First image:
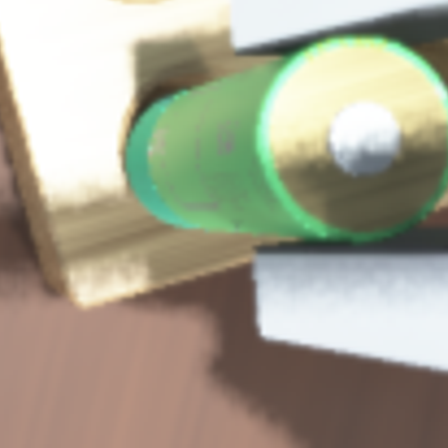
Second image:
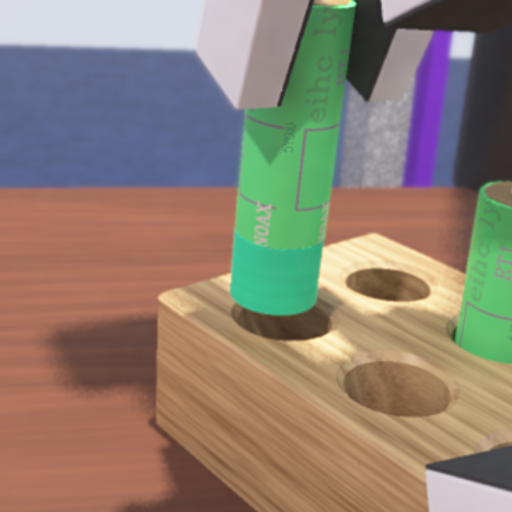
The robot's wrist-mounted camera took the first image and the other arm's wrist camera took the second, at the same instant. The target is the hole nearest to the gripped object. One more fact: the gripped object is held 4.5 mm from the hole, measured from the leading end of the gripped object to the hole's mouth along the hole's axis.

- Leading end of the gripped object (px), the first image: (192, 160)
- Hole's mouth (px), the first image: (199, 144)
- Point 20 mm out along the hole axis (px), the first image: (230, 140)
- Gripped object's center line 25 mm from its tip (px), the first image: (237, 154)
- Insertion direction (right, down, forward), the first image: [-0.10, 0.03, 0.99]
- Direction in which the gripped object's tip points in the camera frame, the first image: [-0.12, 0.05, 0.99]
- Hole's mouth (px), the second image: (285, 314)
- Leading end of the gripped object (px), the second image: (272, 295)
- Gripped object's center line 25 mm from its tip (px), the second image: (283, 198)
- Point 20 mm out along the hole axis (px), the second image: (291, 237)
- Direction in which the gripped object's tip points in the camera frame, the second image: [-0.09, 0.92, 0.39]
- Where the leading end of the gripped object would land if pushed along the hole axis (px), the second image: (271, 312)
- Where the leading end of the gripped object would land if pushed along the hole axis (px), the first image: (186, 160)
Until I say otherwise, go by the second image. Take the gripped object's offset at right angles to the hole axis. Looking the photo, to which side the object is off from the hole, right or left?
Left
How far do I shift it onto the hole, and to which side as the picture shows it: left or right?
3 mm to the right
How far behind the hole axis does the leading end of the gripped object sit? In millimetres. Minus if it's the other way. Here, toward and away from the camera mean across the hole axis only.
1
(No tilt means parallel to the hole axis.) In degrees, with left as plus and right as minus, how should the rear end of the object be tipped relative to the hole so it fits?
+2°
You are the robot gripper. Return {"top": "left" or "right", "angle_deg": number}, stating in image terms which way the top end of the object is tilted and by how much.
{"top": "right", "angle_deg": 2}
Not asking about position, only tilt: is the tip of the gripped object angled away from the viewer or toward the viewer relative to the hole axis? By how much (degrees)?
1 degree away
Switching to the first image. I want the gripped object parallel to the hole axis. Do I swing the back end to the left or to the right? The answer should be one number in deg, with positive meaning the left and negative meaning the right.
1
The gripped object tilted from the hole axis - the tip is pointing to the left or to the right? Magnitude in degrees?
1 degree left
